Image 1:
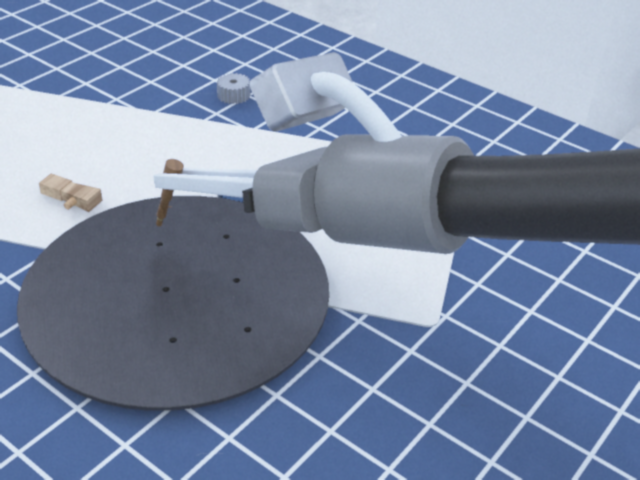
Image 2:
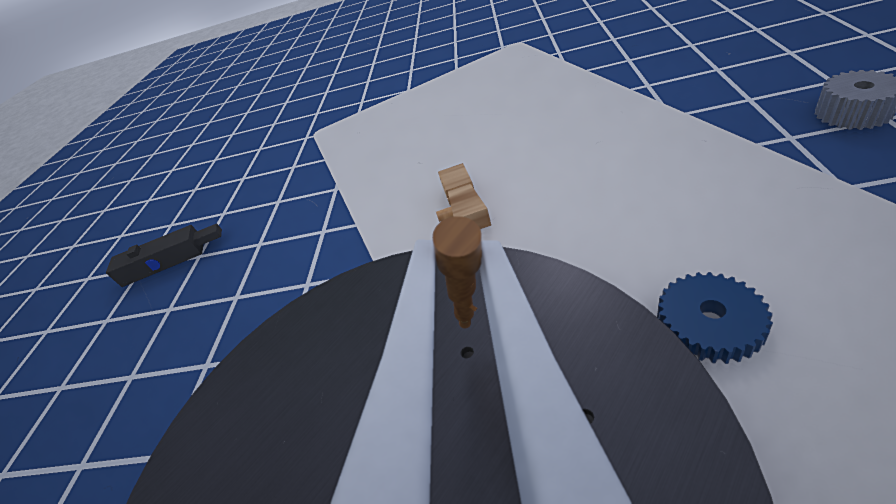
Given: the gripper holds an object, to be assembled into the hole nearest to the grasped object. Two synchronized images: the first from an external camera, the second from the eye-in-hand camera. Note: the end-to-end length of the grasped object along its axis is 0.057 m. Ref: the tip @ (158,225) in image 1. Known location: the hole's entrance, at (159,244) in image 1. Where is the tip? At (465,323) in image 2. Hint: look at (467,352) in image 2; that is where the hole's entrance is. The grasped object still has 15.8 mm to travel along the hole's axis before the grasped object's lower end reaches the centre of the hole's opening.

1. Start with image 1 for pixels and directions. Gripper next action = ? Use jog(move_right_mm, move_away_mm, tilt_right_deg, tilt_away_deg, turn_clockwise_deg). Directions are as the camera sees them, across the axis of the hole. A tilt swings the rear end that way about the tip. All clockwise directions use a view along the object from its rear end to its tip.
jog(-0.9, -3.4, -16, 3, 0)
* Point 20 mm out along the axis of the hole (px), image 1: (157,223)
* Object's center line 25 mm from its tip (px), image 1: (165,199)
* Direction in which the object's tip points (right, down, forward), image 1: [-0.31, 0.73, 0.61]
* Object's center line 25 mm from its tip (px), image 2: (462,292)
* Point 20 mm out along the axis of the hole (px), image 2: (455,322)
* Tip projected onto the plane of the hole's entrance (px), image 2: (473,347)
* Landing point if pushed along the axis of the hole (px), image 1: (160,241)
